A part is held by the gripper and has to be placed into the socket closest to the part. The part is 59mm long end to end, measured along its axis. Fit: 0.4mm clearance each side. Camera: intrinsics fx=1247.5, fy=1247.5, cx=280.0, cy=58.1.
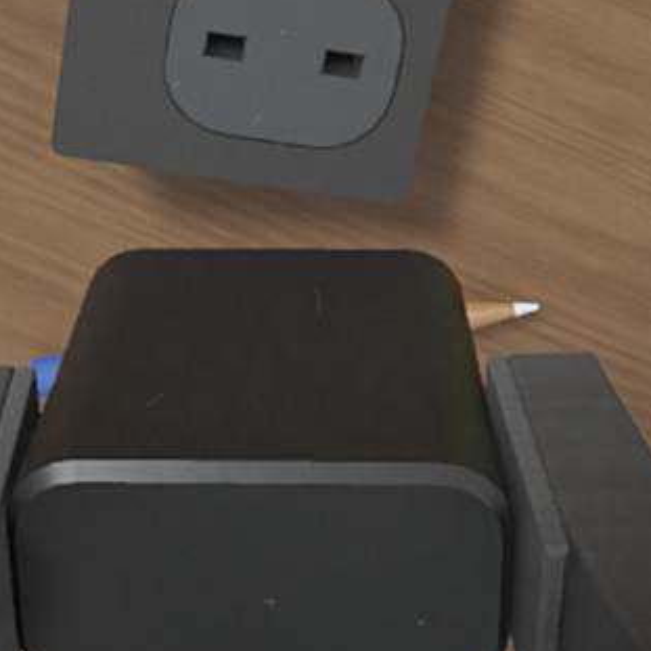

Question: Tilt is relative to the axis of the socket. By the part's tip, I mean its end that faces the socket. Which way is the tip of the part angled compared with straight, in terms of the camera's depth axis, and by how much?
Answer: Away from the camera, 2°
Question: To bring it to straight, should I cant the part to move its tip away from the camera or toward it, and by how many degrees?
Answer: Tip toward the camera, 2°
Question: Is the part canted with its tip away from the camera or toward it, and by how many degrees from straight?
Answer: Tip away from the camera, 2°
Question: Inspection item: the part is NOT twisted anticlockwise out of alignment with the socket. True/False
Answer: False
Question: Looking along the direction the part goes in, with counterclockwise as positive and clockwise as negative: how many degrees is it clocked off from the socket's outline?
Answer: 11°
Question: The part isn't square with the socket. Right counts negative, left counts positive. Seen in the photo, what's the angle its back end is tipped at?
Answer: 4°
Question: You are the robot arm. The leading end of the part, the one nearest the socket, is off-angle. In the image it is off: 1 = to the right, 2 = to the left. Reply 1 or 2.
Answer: 1
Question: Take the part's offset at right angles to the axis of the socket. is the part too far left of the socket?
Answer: yes
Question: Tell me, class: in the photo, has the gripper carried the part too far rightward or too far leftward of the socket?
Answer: It has carried it too far leftward.
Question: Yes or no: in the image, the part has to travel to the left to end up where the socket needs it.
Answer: No
